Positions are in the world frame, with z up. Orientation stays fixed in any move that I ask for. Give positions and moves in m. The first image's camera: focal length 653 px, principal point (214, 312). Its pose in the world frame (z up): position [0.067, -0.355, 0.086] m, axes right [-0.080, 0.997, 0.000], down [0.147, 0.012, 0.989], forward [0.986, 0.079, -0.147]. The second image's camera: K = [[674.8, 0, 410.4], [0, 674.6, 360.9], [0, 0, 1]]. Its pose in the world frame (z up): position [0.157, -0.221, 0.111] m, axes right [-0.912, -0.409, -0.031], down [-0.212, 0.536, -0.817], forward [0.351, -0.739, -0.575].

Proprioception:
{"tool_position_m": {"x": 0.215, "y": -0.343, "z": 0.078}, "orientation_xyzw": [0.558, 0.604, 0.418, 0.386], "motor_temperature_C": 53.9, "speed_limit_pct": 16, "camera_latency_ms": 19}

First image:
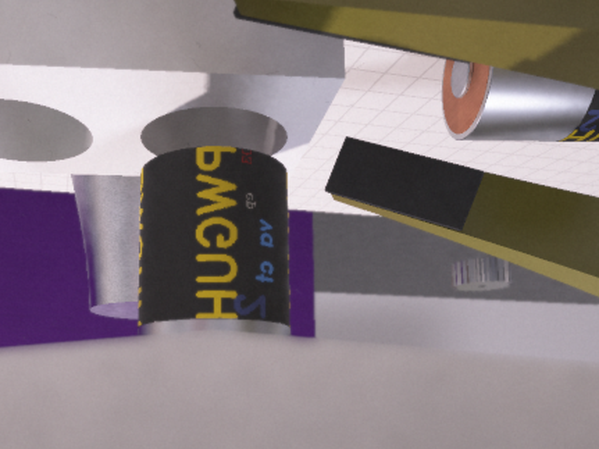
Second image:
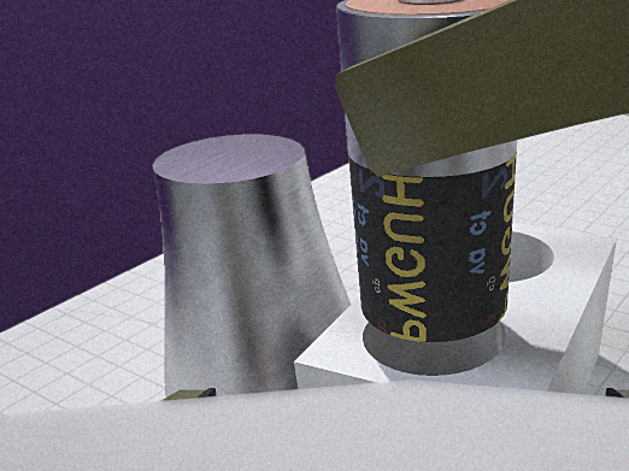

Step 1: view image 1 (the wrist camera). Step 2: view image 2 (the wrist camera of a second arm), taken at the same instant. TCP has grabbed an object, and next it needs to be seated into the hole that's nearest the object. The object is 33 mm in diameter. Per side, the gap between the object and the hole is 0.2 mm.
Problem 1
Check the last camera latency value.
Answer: 19 ms
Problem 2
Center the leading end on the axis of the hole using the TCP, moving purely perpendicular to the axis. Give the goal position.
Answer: {"x": 0.215, "y": -0.343, "z": 0.078}
